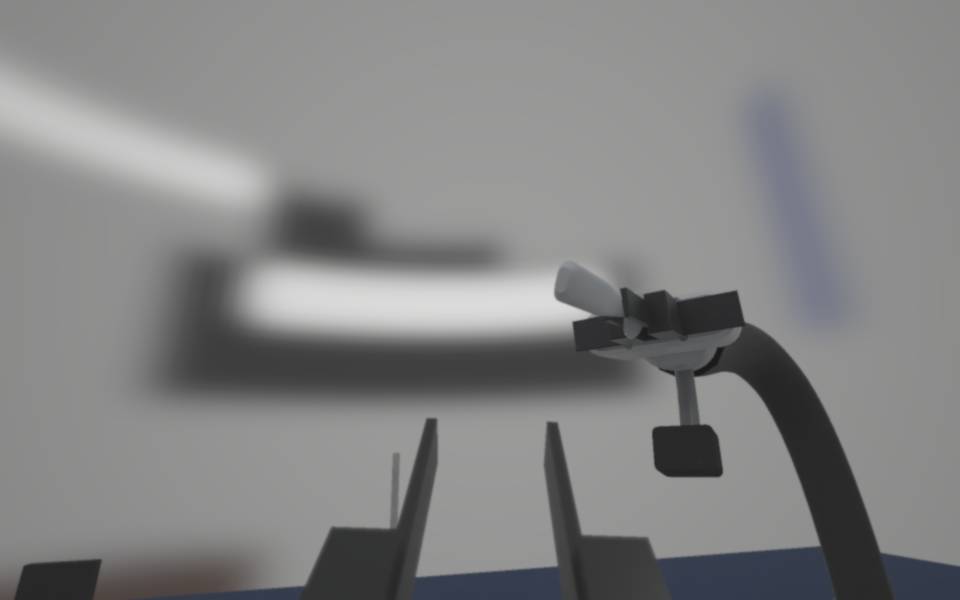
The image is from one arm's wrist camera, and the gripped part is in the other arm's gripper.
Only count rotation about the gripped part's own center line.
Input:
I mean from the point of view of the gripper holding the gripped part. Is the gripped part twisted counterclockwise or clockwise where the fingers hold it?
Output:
Counterclockwise
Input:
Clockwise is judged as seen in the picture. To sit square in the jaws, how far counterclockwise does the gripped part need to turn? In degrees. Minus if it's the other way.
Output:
23.2
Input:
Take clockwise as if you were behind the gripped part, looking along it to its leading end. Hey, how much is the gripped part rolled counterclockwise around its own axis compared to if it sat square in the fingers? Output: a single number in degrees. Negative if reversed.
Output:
23.2
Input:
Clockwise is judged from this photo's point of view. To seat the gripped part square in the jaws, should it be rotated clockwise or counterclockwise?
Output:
Counterclockwise
